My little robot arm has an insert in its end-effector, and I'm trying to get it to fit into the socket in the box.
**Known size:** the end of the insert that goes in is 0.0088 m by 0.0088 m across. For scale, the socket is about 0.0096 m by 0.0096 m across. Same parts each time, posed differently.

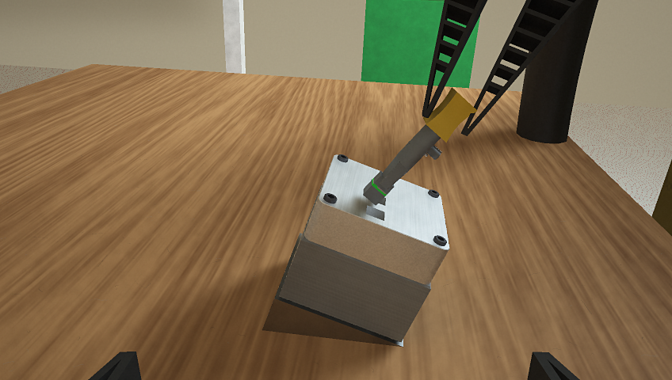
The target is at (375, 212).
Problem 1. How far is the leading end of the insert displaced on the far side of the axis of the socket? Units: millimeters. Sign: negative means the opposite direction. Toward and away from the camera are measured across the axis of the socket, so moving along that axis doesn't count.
7

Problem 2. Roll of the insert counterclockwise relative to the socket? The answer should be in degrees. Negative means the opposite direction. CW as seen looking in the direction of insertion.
-0.4
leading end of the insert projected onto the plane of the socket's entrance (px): (367, 202)

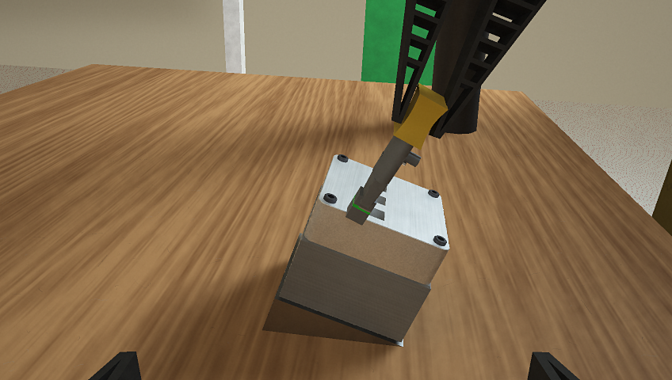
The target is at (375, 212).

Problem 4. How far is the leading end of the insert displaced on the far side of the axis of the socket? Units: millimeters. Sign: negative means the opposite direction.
-16

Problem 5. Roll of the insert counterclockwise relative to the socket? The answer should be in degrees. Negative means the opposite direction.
1.5
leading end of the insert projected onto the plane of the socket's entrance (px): (353, 219)

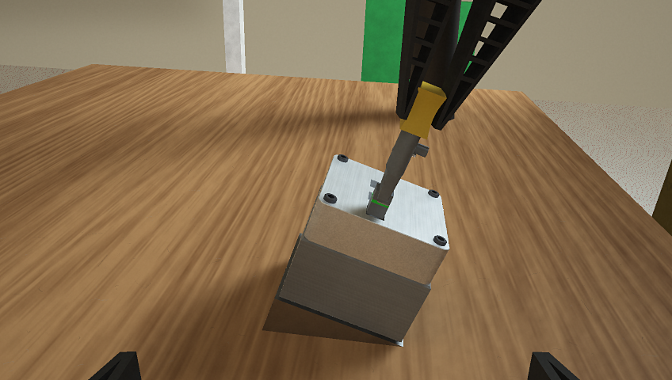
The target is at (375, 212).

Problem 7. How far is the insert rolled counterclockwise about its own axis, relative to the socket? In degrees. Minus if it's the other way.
0.0
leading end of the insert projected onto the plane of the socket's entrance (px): (374, 212)

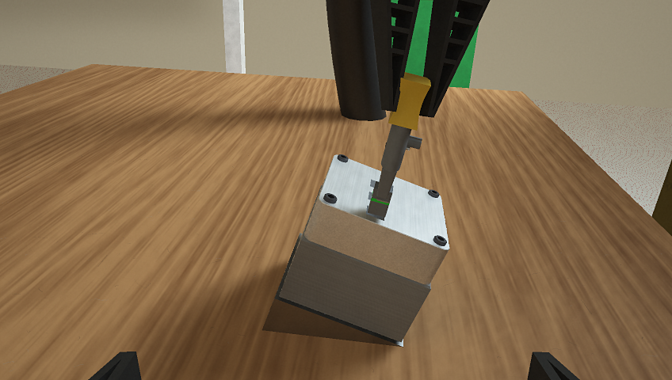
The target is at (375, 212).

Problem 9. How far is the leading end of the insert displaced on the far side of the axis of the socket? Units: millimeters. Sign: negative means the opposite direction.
-3

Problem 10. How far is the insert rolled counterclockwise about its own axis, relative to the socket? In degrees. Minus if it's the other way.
-1.6
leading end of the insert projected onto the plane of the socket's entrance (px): (374, 215)
